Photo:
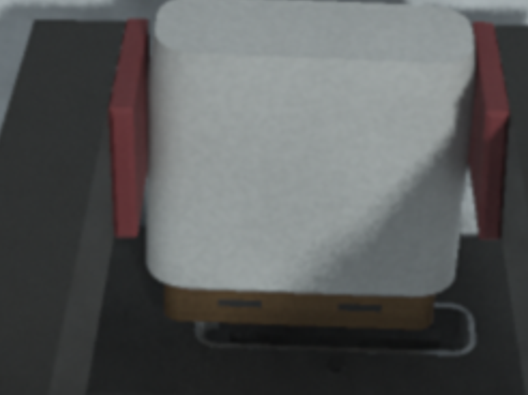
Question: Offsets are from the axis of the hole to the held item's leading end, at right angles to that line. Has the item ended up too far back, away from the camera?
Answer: No

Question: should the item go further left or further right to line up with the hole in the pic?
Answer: further right
